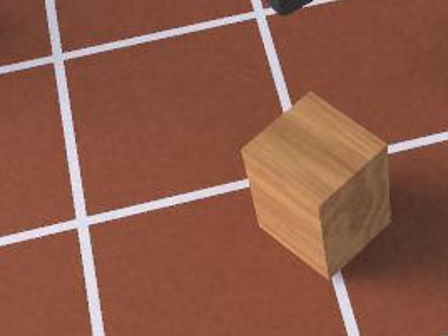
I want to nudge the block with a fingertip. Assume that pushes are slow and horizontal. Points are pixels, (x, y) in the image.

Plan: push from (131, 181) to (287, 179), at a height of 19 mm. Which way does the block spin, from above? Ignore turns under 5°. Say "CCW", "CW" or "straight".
straight
